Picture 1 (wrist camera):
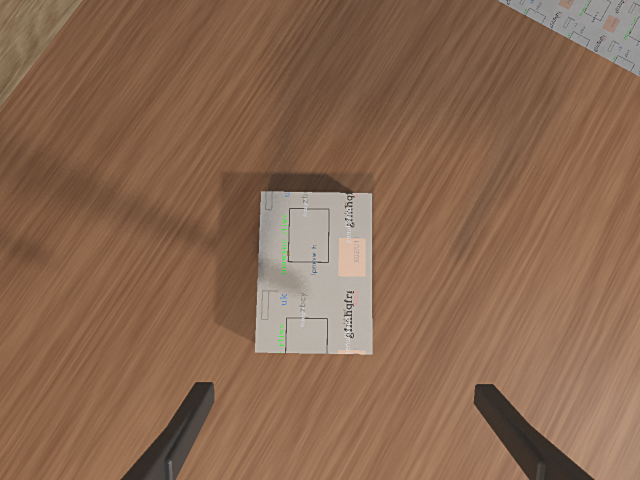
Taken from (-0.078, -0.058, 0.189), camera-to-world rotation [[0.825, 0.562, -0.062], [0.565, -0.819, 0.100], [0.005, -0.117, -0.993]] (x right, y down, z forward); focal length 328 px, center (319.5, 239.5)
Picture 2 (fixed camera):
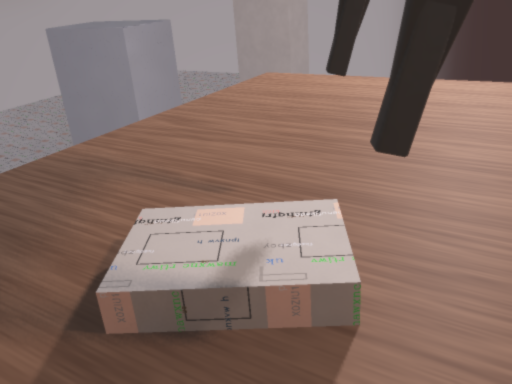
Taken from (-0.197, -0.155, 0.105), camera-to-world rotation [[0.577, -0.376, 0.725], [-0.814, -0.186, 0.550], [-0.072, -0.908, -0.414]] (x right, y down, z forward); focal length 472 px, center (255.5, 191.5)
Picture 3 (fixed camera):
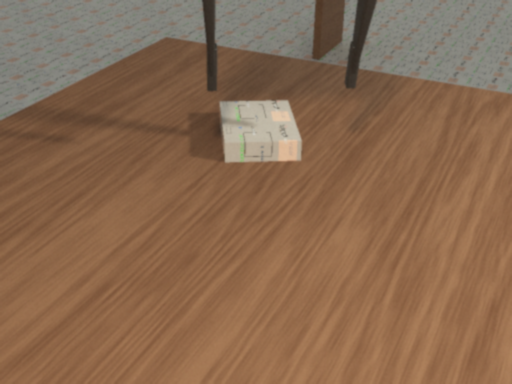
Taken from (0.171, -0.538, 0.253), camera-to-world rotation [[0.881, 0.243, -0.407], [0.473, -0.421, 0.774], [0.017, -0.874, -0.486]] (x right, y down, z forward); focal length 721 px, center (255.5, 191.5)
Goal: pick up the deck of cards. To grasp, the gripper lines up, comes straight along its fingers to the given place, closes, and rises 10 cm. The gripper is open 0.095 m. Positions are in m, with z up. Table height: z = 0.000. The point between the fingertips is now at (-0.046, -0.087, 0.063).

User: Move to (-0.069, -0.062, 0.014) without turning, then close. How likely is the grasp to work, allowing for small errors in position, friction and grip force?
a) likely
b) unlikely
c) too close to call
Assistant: c
